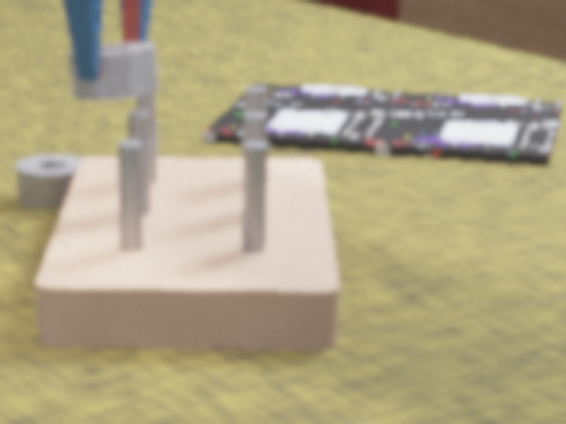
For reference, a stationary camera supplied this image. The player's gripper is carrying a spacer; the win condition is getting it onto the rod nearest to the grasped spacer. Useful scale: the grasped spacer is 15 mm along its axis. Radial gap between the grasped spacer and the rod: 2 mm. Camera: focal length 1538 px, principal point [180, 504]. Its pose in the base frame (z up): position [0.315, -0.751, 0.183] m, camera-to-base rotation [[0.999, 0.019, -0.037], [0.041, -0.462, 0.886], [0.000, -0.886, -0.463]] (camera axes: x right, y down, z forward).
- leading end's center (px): [115, 93]
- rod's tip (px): [138, 113]
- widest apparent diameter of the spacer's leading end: 87 px
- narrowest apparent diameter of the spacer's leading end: 12 px
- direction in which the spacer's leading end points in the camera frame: [0.09, 0.92, 0.39]
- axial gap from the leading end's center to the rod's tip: 6.6 mm
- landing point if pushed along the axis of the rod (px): [116, 112]
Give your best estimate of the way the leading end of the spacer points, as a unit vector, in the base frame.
[0.09, -0.07, -0.99]
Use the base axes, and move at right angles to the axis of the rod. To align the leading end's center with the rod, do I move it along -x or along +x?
+x
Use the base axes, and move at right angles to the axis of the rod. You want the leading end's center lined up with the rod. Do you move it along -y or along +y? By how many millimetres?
Hard to tell from this view: probably between 16.0 mm -y and 3.0 mm +y. I'd look again from closer, or from another side.
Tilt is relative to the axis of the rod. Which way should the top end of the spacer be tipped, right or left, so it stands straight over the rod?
It should be tipped right.
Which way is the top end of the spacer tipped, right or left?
It's tipped left.
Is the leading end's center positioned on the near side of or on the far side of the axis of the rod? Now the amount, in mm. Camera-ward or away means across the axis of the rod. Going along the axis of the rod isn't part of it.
Hard to tell from this view: probably between 11.0 mm to the near side and 9.0 mm to the far side. I'd look again from closer, or from another side.
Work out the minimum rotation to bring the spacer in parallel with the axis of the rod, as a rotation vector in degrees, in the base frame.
[4, 5, 0]
